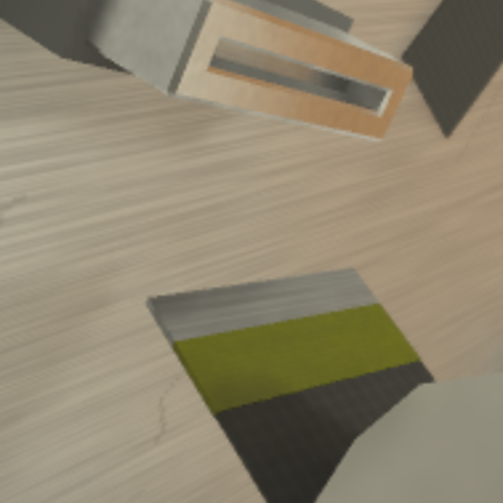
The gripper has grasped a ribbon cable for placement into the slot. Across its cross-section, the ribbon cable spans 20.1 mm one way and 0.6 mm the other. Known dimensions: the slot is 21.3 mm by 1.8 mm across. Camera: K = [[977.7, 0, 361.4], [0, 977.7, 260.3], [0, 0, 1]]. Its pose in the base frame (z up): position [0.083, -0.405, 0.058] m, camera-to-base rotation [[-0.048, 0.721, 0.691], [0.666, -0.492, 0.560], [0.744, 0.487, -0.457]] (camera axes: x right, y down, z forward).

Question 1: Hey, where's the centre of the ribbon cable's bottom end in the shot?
[259, 283]

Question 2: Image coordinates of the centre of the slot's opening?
[311, 81]

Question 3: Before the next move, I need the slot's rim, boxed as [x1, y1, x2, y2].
[210, 41, 390, 113]

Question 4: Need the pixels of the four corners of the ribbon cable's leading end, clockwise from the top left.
[150, 296], [351, 267], [348, 272], [147, 303]

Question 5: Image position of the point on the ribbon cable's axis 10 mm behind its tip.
[327, 385]

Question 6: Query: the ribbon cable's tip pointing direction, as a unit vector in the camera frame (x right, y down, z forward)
[-0.54, -0.72, 0.43]

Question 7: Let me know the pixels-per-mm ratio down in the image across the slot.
13.9

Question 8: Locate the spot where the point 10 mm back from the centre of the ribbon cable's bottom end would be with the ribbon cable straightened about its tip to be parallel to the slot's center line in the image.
[355, 353]

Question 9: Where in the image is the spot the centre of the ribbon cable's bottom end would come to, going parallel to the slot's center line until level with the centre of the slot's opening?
[239, 269]

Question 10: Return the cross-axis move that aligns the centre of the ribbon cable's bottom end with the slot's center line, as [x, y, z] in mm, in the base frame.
[-13.6, 7.8, 0.0]

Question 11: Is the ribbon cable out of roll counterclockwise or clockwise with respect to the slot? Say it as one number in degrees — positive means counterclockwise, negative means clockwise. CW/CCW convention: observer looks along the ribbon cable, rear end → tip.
+13

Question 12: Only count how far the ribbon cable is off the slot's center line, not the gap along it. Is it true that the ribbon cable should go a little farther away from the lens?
No

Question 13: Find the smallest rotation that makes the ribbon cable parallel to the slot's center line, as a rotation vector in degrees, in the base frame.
[-14, -11, 0]

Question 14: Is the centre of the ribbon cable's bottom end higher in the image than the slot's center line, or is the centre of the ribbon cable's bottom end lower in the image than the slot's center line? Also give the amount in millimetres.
14.7 mm lower

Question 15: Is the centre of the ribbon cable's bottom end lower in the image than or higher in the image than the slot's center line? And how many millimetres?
14.7 mm lower

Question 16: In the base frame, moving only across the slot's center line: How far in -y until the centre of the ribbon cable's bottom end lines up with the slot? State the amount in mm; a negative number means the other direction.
-7.8

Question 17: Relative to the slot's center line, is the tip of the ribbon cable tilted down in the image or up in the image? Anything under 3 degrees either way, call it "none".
up

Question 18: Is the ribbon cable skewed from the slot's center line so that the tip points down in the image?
no
